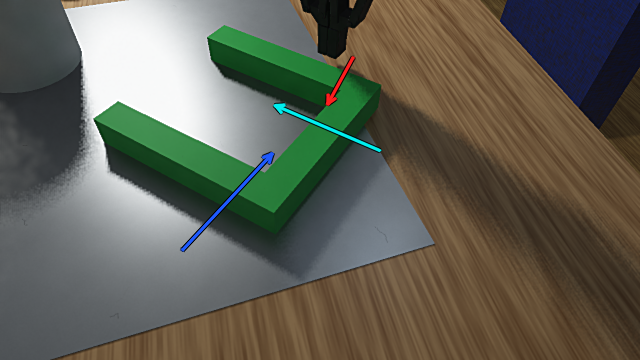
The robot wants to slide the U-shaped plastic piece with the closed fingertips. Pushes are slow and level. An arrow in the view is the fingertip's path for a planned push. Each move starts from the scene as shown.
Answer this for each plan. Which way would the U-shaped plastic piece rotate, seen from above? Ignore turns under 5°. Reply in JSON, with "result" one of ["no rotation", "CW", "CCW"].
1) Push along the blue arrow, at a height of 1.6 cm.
{"result": "CCW"}
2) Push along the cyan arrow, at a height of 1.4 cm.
{"result": "CCW"}
